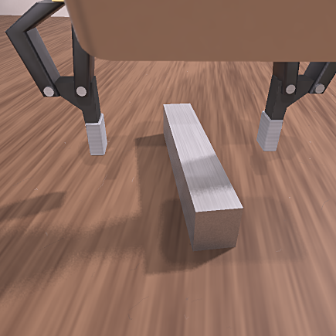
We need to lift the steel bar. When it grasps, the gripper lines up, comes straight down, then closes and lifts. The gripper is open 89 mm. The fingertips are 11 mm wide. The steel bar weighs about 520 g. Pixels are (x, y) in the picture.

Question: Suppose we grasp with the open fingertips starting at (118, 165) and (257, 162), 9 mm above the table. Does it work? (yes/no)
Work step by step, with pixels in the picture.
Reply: Way in: clear.
The fingers overlap it by 16 mm from their tips.
Width at the pads: 21 mm
Once gripped, the pads press on it head-on.
Weight: about 520 g
Center of mass: (191, 159), 1 mm horizontally from the middle of where it's gripped
The pads can hold that.
Answer: yes
